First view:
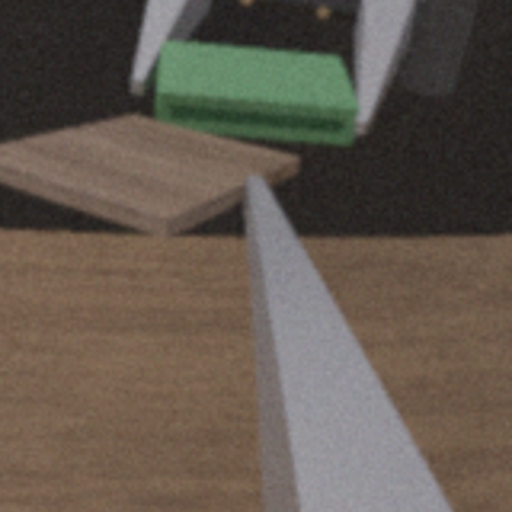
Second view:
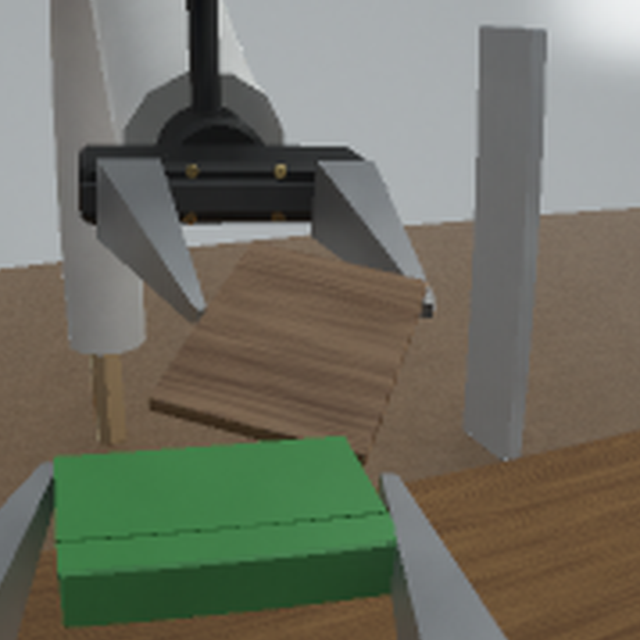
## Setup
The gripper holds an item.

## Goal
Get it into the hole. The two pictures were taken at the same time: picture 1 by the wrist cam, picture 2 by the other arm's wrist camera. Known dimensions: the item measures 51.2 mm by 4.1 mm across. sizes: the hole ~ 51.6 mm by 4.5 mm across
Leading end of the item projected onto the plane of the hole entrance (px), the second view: (268, 468)
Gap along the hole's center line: 15.6 mm
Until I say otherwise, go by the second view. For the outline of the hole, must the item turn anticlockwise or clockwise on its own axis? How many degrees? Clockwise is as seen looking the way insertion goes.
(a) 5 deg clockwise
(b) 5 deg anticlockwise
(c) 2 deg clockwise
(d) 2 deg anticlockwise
c
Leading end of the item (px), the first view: (211, 142)
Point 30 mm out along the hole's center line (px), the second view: (183, 405)
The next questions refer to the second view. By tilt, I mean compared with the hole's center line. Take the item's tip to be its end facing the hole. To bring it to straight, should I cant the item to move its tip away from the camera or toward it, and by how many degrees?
Tip toward the camera, 6°
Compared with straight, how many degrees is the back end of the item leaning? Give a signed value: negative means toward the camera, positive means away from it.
-6°
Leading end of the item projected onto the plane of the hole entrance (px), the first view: (210, 116)
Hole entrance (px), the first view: (257, 119)
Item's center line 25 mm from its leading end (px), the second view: (288, 365)
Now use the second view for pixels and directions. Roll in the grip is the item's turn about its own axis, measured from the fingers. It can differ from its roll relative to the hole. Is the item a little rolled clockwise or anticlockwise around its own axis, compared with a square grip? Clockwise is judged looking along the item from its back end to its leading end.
Clockwise
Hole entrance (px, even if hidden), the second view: (201, 472)
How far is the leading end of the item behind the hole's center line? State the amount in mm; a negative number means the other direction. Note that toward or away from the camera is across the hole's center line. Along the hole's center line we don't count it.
4.6
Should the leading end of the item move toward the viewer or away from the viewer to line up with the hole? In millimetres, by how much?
Toward, 4.6 mm
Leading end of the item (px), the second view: (253, 432)
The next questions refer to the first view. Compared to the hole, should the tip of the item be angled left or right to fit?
Left.
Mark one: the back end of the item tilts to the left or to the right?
left
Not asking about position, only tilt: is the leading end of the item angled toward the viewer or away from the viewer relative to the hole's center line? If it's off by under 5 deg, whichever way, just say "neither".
Away
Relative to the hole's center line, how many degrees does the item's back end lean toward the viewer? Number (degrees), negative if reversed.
23
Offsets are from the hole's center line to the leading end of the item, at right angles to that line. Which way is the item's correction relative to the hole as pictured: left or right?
Right
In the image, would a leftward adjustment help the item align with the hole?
No
